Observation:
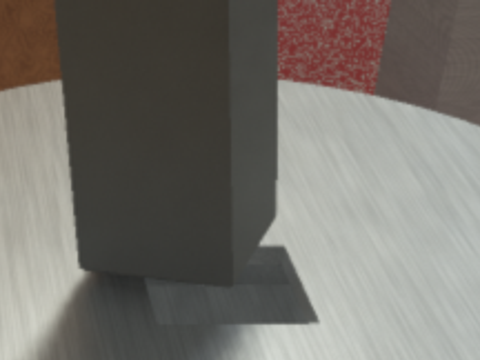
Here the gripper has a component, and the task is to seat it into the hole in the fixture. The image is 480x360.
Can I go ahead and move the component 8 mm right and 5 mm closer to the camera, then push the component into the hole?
No. Tilt the component's back end 7.5° right, pivoting on its leading end. Twist it 27.6° counterclockwise, as seen from its back end. Then make that move, and slide it straight in.
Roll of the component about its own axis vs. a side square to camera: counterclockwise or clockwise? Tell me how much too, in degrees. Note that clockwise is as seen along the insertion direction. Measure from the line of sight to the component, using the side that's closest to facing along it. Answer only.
clockwise, 19.4°
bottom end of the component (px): (180, 245)
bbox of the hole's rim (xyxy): [134, 245, 320, 324]
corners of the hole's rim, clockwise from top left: (134, 245), (284, 245), (320, 323), (157, 324)
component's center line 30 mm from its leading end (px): (173, 66)
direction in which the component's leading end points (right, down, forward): [0.05, 0.79, 0.61]
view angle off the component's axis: 63.8°
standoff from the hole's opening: 3 mm
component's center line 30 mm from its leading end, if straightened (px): (198, 68)
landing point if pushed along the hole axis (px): (178, 262)
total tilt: 7.5°
